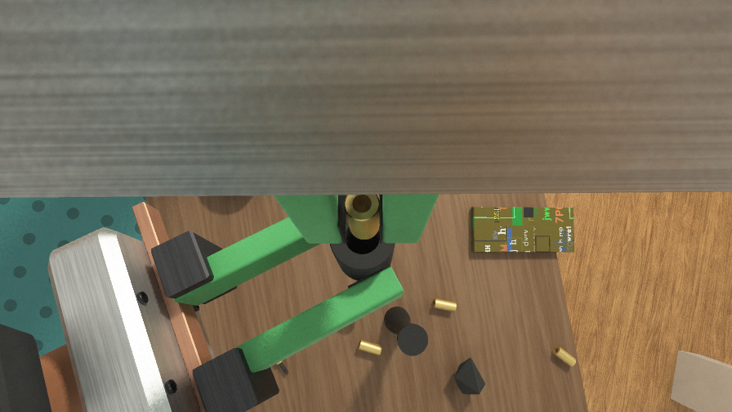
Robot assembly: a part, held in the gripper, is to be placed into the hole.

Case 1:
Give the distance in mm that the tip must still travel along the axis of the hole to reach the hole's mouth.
Can't tell exactly when looking along the axis: probably 12 to 28 mm. A look from the side would settle it.

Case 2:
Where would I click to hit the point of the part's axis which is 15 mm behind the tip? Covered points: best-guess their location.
(362, 212)

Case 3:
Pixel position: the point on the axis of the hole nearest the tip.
(360, 225)

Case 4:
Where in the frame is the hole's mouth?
(362, 236)

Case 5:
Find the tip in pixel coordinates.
(364, 225)

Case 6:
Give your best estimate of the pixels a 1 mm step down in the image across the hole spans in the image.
2.5

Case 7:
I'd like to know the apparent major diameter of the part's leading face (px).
30

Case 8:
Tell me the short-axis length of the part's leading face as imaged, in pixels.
29

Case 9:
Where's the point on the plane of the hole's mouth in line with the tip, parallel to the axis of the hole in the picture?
(365, 236)

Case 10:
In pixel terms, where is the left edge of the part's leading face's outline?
(349, 225)

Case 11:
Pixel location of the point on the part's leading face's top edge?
(364, 210)

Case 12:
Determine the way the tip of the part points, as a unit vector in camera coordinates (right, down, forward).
[0.03, 0.32, 0.95]
